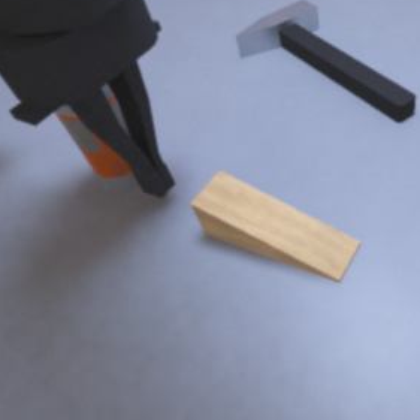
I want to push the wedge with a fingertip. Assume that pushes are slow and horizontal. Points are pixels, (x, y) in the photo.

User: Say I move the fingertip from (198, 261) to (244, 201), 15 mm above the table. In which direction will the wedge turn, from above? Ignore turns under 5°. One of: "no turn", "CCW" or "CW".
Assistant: CW
